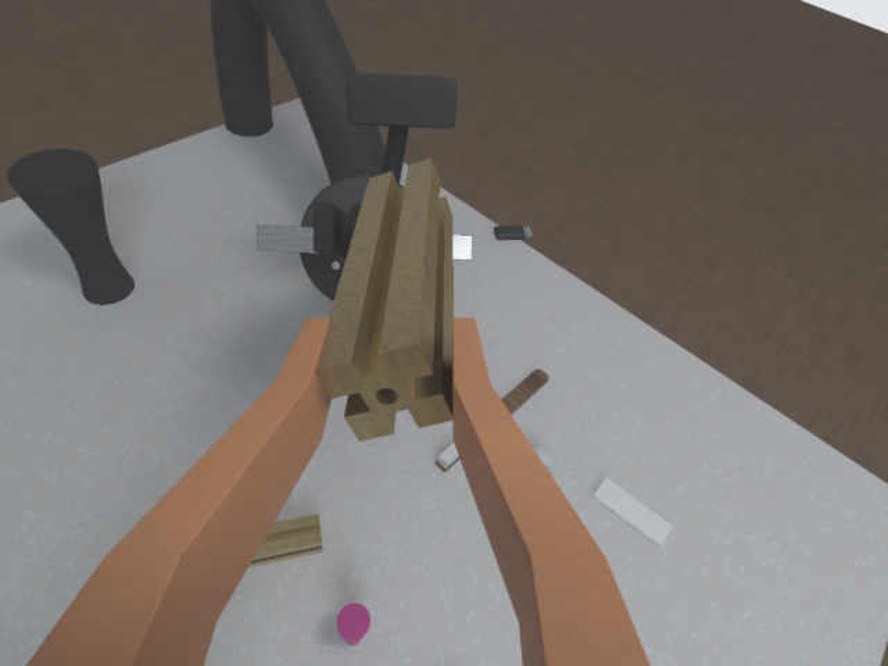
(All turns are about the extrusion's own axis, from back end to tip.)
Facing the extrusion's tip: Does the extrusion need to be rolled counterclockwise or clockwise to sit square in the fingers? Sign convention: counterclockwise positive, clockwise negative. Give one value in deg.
18
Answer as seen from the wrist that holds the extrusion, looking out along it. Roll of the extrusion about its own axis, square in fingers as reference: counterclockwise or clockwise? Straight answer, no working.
Counterclockwise
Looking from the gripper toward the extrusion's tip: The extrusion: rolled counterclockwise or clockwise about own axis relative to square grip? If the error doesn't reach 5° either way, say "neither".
Counterclockwise
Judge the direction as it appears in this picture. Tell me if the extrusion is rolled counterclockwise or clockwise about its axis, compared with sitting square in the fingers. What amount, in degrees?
Counterclockwise, 18°
